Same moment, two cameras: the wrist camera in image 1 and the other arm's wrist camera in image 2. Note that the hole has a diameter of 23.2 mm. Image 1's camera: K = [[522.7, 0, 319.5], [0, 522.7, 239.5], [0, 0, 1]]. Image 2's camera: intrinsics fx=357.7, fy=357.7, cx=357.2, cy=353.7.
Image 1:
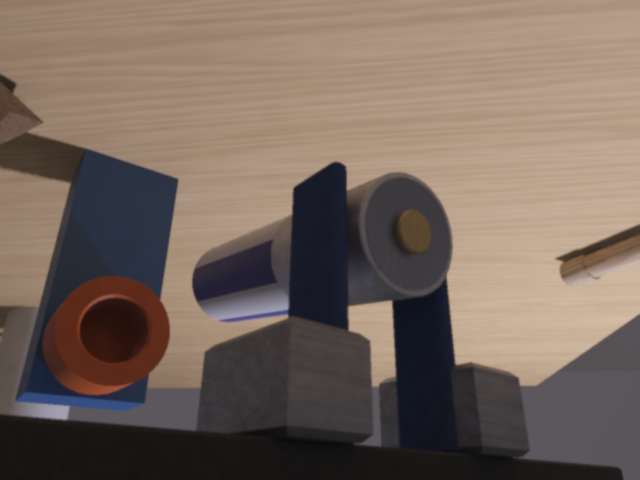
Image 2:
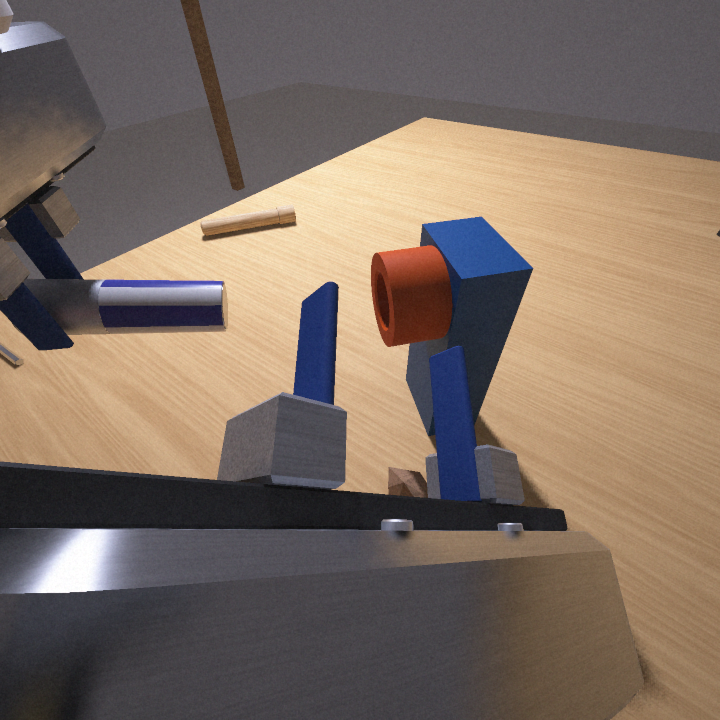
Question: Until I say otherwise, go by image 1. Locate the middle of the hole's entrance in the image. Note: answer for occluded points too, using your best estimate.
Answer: (116, 329)

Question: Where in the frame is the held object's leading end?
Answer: (228, 283)

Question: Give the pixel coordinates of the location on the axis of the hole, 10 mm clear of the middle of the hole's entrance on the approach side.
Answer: (124, 322)

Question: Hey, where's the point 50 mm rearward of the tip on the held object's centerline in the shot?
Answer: (338, 253)

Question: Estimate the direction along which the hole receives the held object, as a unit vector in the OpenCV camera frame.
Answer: [-0.57, 0.35, 0.74]

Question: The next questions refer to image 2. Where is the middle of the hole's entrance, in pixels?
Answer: (381, 300)

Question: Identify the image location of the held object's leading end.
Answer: (225, 306)

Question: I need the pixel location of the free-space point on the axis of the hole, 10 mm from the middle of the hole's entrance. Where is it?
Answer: (357, 304)

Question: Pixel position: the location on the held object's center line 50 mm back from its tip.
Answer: (87, 307)

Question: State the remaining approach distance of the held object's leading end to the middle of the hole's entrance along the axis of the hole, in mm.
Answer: 63.9 mm

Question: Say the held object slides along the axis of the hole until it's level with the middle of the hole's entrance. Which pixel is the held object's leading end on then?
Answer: (374, 284)

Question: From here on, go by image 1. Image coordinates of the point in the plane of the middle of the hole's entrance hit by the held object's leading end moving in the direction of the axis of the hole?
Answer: (150, 334)

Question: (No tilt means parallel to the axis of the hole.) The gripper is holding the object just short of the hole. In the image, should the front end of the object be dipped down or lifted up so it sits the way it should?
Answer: down

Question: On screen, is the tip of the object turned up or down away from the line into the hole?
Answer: up

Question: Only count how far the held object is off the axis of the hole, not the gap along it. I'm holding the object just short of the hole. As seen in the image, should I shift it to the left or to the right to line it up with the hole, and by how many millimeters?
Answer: To the left, 12.3 mm

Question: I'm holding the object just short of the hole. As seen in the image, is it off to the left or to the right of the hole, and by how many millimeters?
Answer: To the right, 12.3 mm

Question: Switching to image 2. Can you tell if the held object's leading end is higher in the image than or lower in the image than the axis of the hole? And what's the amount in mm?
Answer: higher, 7.2 mm

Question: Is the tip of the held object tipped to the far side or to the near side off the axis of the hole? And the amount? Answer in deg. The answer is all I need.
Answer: far side, 5.7 deg

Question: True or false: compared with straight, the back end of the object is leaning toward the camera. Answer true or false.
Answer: true
